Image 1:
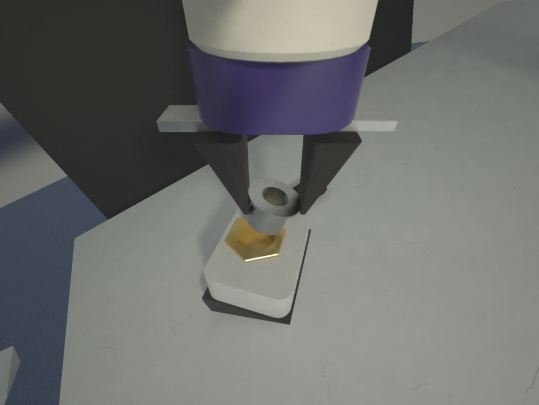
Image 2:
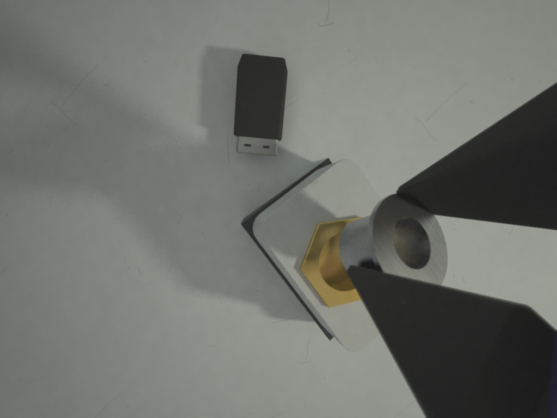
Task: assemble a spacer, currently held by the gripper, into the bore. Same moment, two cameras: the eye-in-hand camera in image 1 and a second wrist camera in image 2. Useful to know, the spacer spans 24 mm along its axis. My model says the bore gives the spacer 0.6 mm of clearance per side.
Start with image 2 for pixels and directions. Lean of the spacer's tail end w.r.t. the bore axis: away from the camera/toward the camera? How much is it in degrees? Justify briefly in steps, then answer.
Leading end at (364, 250)
20 mm back along its center line: (403, 244)
If it were straight, that would be at (397, 257)
The difference has a component of 4.2 px away from the camera
At about 2.33 px/mm, that's 4.2 / 2.33 = 1.8 mm
Its tail end leans asin(1.8 / 20) = 5° that way, so its leading end points toward the camera
=> away, 5 degrees
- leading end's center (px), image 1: (265, 220)
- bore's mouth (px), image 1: (256, 235)
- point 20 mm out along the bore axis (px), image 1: (255, 216)
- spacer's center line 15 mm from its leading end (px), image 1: (271, 205)
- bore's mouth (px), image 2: (346, 261)
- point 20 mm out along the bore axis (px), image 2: (371, 270)
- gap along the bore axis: 12.9 mm
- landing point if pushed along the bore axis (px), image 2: (348, 246)
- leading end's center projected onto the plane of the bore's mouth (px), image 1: (265, 232)

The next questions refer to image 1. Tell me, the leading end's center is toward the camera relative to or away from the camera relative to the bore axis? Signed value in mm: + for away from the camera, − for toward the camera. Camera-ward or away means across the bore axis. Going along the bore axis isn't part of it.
+2.7
